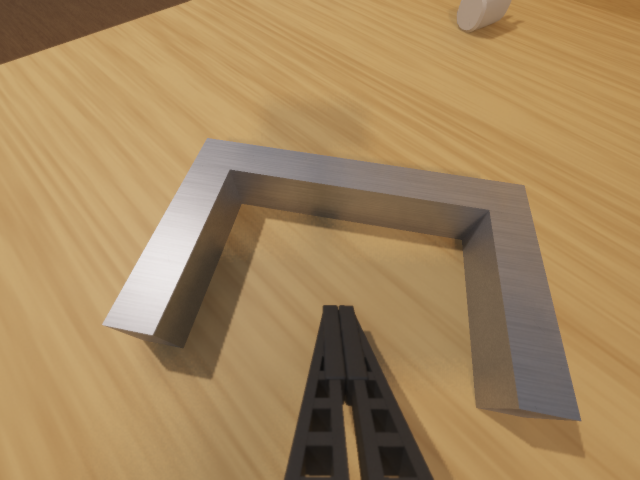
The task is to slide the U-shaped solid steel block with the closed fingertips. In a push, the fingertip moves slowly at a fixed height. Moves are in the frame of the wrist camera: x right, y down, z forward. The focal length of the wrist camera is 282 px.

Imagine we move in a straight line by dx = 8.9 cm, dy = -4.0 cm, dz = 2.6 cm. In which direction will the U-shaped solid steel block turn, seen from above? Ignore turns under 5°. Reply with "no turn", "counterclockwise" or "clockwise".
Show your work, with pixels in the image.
The push goes from (337, 316) to (509, 224).
In the image, it goes mostly right.
The center of mass is at (348, 230).
The push's line passes below the center of mass.
Pushing right, below the center of mass, turns it counterclockwise.
Answer: counterclockwise
